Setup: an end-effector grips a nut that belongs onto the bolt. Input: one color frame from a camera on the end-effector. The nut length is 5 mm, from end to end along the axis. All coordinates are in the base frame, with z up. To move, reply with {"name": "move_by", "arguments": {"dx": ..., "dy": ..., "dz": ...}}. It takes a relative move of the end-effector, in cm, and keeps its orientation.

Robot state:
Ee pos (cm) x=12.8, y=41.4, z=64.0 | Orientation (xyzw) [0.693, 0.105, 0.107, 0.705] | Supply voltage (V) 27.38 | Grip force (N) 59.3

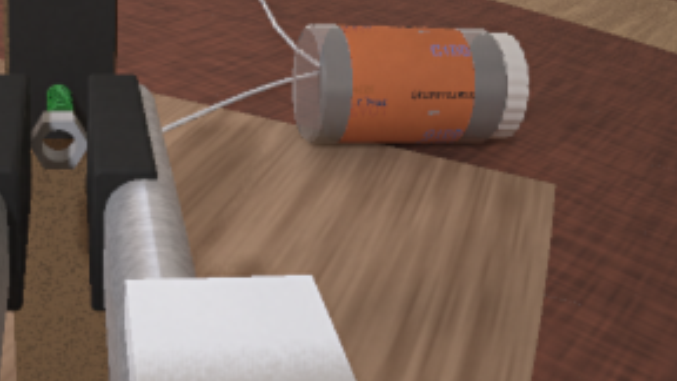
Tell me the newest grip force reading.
59.3 N
